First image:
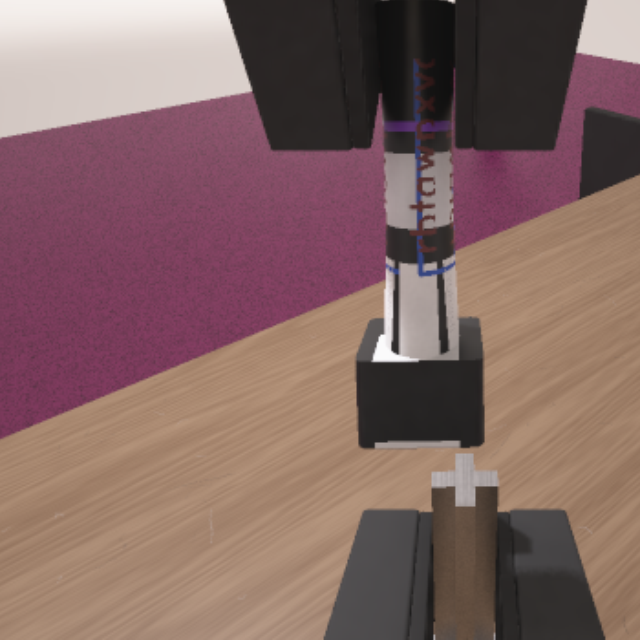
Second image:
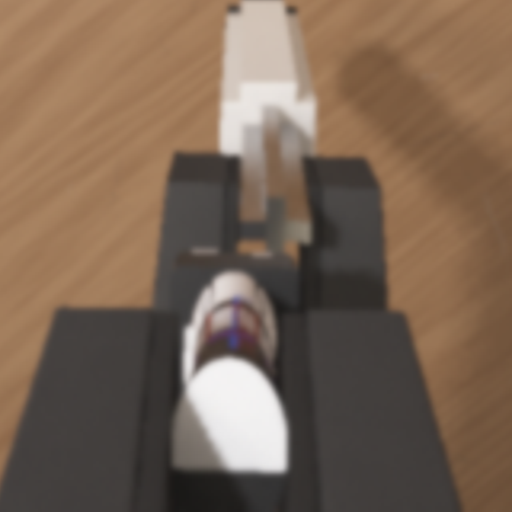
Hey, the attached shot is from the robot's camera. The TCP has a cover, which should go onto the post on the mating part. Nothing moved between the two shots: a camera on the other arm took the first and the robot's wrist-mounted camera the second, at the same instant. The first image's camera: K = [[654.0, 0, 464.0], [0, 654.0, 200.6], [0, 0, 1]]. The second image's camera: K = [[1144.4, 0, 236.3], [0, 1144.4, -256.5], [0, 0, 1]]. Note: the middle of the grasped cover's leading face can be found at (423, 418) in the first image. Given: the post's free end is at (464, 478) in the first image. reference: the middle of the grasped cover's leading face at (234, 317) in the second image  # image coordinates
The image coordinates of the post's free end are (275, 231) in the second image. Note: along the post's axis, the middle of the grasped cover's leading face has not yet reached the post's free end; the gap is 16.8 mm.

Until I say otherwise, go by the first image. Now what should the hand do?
Swing the cover's rear end 15 degrees toward the camera, pivoting on its leading end. Move the cover 6 mm right and 5 mm away from the camera. Then guide it straight on.
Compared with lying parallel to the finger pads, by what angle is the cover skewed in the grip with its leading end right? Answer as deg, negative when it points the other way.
1
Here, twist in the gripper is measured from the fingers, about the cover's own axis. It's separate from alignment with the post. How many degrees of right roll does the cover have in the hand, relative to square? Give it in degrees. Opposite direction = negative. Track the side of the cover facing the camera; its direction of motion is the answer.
0
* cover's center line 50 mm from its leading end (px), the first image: (416, 59)
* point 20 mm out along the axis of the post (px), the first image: (465, 377)
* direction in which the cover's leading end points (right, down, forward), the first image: [0.01, 0.99, 0.16]
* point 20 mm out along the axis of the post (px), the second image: (279, 293)
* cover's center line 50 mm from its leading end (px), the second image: (229, 430)
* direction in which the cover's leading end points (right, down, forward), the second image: [0.01, 0.27, 0.96]
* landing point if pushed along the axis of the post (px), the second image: (235, 263)
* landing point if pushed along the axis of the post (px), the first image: (426, 504)
